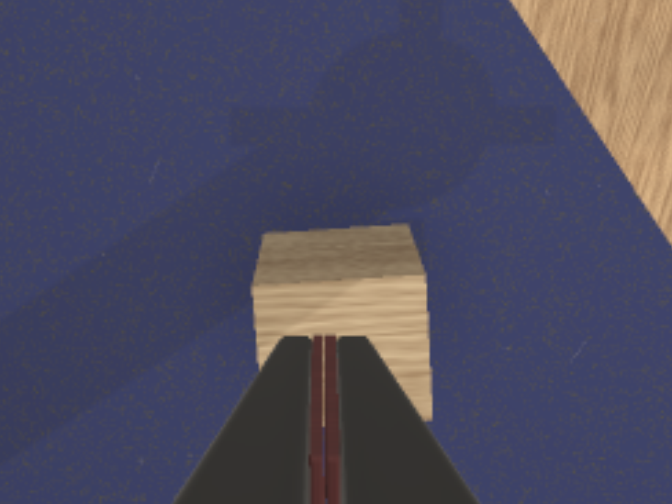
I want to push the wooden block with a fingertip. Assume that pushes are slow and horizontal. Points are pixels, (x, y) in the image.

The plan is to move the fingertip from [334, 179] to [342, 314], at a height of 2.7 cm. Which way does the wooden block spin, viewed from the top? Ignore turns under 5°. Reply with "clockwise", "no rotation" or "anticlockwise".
no rotation
